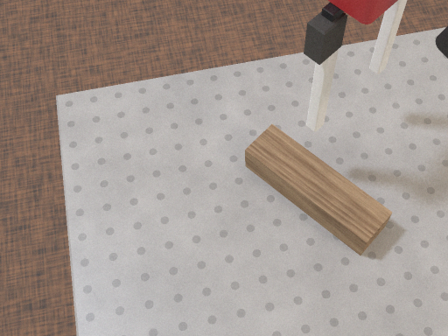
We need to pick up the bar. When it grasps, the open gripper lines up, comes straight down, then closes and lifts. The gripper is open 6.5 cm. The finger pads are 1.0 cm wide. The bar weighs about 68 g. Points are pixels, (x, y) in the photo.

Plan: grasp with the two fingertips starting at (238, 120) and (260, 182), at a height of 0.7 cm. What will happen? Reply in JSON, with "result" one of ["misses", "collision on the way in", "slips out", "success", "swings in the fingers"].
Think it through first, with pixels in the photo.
Way in: clear.
The fingers overlap it by 2.1 cm from their tips.
They meet a corner or a slope.
That's too steep for friction to hold.
Answer: {"result": "slips out"}
